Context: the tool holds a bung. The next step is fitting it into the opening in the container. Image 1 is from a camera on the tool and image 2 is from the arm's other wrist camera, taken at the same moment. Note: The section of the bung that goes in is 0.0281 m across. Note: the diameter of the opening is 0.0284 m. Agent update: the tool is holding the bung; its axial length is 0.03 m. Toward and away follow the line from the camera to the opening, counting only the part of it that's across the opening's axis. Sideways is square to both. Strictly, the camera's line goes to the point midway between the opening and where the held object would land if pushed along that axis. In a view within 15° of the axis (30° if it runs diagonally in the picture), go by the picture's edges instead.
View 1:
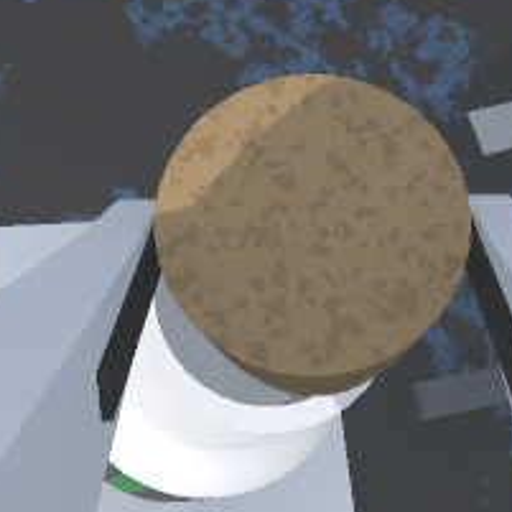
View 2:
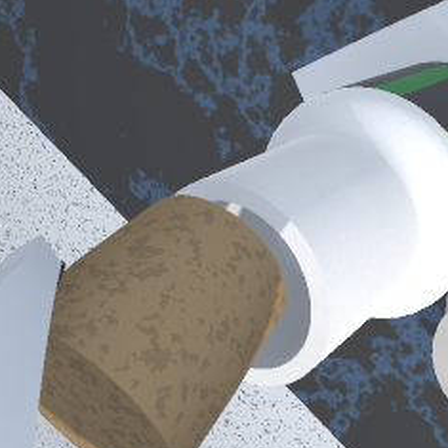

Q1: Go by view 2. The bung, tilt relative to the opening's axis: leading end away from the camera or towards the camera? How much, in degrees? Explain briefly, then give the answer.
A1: If it were straight, the bung would be seen about 48° from end-on
It's seen about 55° from end-on
Its back end leans 55 - 48 = 7° away from the camera, so its leading end points towards the camera
So: 7° towards

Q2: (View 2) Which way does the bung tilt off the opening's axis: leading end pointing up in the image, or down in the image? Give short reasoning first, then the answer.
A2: Leading end at [211, 266]
20 mm back along its center line: [128, 357]
If it were straight, that would be at [112, 323]
The difference has a component of 37.9 px down in the image
At about 7.62 px/mm, that's 37.9 / 7.62 = 5.0 mm
Its back end leans asin(5.0 / 20) = 14° that way, so its leading end points up in the image
So: Up

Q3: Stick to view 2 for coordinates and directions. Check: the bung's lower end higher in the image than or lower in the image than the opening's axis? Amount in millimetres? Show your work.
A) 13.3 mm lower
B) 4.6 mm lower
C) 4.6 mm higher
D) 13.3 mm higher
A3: Leading end at [211, 266], opening at [233, 288]
Gap along the axis ≈ 3.6 mm
Pushed straight in, it lands at [226, 257]
Its miss has a component of 29.9 px up in the image
Scale that way ≈ 6.53 px/mm
Offset = 29.9 / 6.53 = 4.6 mm
So: C

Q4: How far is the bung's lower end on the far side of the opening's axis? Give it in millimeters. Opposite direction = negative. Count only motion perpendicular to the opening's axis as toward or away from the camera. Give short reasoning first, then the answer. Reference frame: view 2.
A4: View 2: leading end at [211, 266], opening at [233, 288]
View 1: leading end at [313, 292], opening at [267, 290]
Let g be the gap along the axis, d the offset away from view 2's camera, and s the offset downward in view 2
s ≈ -4.6 mm
In view 2 it looks 1.0 mm out along the axis: 0.73 g + 0.68 d + 0.02 s = 1.0
In view 1 it looks 4.1 mm across the axis (down is positive): -0.89 d - 0.45 s = 4.1
Solving: g = 3.6 mm, d = -2.3 mm
So: -2.3
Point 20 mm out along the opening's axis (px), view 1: [308, 250]
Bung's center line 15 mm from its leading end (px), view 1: [313, 259]
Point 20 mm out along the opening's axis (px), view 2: [141, 346]
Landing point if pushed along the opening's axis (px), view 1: [306, 298]
